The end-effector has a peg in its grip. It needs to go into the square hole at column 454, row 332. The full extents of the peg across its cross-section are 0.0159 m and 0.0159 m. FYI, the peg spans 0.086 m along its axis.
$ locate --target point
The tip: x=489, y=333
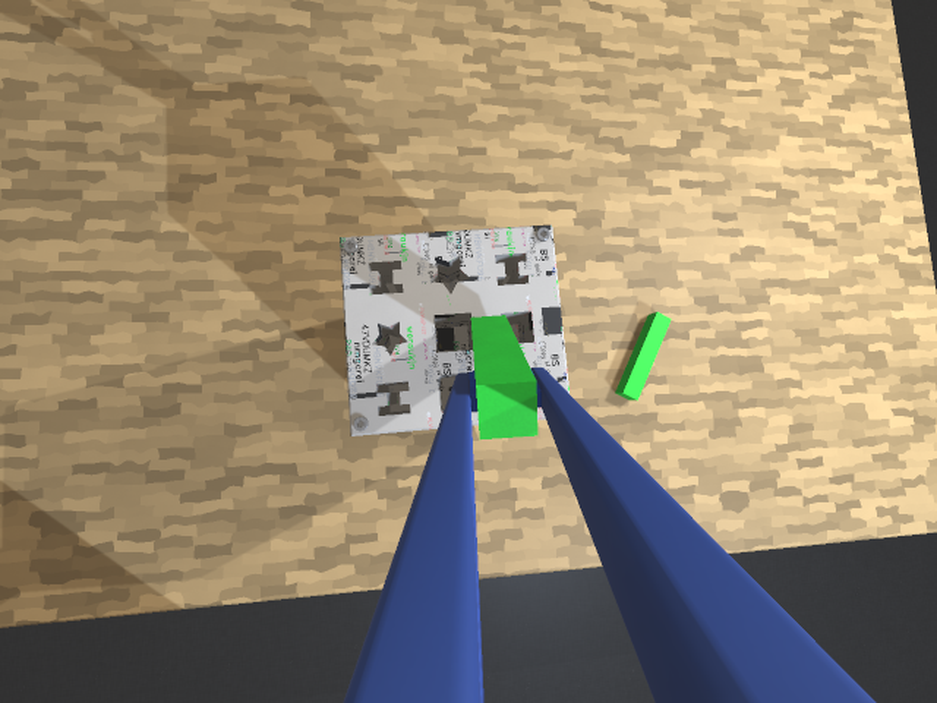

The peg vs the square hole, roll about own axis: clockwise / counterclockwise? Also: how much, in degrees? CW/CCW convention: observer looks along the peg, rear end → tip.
0°
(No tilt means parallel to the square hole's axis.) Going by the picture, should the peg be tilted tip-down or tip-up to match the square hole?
tip-down
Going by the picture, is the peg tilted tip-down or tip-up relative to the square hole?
tip-up
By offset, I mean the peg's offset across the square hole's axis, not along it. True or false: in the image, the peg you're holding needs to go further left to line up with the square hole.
True
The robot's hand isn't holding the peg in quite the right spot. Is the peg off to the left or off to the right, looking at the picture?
It's off to the right.
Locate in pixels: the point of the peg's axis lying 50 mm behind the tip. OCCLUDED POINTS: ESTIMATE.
x=497, y=367
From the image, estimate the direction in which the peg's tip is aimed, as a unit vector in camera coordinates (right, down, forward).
[-0.01, -0.29, 0.96]
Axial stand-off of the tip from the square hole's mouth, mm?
Hard to tell when looking along the axis: about 3 to 24 mm. A side view would help.
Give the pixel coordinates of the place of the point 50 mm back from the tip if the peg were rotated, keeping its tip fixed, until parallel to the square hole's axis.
x=503, y=312
